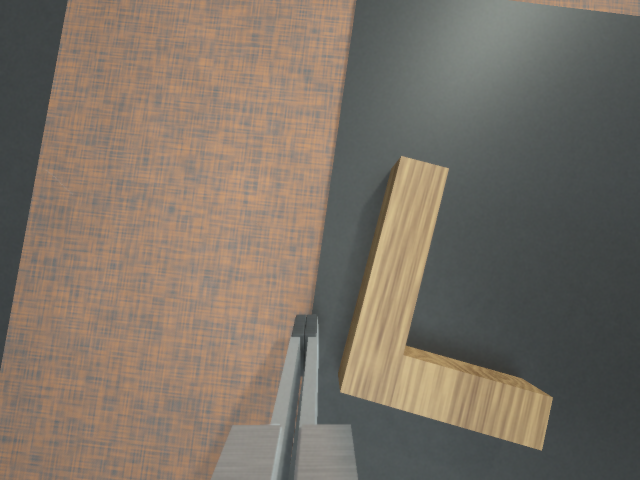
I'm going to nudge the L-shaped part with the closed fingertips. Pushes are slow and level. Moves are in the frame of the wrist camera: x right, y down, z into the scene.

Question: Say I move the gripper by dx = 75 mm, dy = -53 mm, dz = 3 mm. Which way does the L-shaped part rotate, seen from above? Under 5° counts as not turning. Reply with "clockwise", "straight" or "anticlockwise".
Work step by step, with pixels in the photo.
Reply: The push goes from (307, 332) to (426, 247).
In the photo, it goes mostly right.
The center of mass is at (416, 318).
The push's line passes above the center of mass.
Pushing right, above the center of mass, turns it clockwise.
Answer: clockwise

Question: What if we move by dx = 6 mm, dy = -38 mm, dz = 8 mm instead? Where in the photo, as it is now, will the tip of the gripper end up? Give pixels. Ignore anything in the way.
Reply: (317, 269)
